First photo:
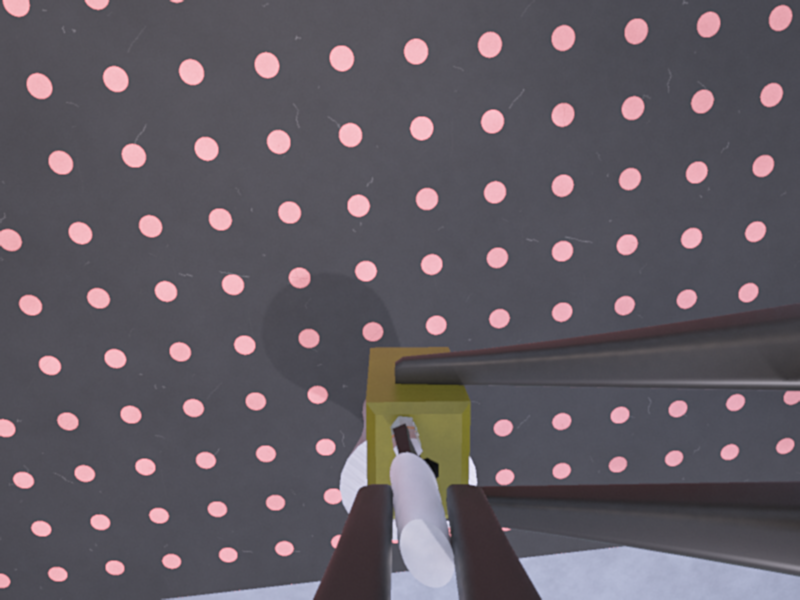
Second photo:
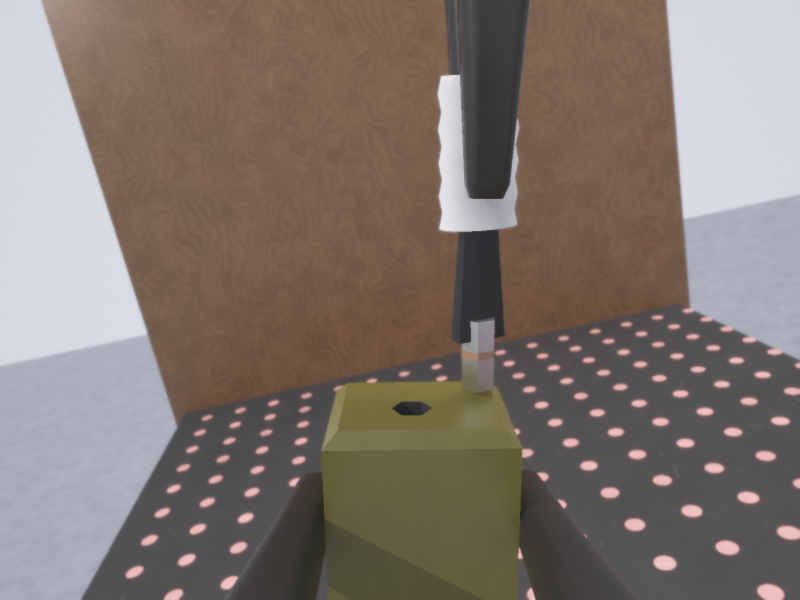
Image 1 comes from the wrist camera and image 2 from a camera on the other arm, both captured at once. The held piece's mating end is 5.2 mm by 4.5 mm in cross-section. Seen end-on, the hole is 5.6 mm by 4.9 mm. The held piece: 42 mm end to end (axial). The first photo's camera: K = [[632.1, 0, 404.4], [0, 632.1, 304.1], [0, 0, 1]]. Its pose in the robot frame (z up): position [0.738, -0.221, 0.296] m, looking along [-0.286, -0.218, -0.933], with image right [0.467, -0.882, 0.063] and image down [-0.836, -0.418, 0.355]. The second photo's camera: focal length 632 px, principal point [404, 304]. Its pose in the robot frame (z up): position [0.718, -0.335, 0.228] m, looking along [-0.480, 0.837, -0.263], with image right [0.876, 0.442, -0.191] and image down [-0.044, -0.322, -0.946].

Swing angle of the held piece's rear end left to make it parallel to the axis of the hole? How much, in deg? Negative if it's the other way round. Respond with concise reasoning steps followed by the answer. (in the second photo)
Leading end at [477, 386]
20 mm back along its center line: [478, 250]
If it were straight, that would be at [480, 248]
The difference has a component of 1.9 px left
At about 7.36 px/mm, that's 1.9 / 7.36 = 0.3 mm
Its rear end leans asin(0.3 / 20) = 1° that way, so its leading end points right
=> -1
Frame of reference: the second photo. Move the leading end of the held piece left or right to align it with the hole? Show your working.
Leading end at [477, 386], hole at [411, 408]
Gap along the axis ≈ 1.3 mm
Pushed straight in, it lands at [477, 394]
Its miss has a component of 65.6 px right
Scale that way ≈ 7.08 px/mm
Offset = 65.6 / 7.08 = 9.3 mm
=> left
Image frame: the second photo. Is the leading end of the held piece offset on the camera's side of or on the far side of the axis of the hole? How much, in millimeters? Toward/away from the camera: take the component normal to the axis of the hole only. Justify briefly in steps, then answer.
The second photo: leading end at [477, 386], hole at [411, 408]
The first photo: leading end at [403, 427], hole at [426, 470]
Let g be the gap along the axis, d the offset away from the second photo's camera, and s the offset to the right in the second photo
s ≈ 9.3 mm
In the second photo it looks 3.1 mm out along the axis: 0.92 g + 0.39 d - 0.02 s = 3.1
In the first photo it looks -3.2 mm across the axis (right is positive): -0.98 d + 0.22 s = -3.2
Solving: g = 1.3 mm, d = 5.4 mm
=> far side, 5.4 mm
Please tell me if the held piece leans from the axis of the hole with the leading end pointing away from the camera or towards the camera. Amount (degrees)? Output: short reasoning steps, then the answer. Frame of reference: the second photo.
If it were straight, the held piece would be seen about 69° from end-on
It's seen about 67° from end-on
Its rear end leans 69 - 67 = 2° towards the camera, so its leading end points away from the camera
=> away, 2°
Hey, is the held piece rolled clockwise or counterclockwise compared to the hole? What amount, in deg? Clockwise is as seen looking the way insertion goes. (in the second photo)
counterclockwise, 23°
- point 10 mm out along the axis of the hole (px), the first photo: [430, 494]
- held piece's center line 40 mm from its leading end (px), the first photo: [425, 543]
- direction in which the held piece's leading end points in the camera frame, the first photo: [-0.07, -0.19, 0.98]
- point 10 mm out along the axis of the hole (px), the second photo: [411, 338]
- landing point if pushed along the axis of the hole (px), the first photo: [403, 424]
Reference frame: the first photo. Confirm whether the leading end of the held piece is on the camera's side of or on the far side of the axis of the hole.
camera's side
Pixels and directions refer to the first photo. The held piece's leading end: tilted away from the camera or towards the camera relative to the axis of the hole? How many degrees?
towards, 1°
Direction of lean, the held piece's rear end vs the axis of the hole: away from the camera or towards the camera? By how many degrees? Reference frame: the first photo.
away, 1°
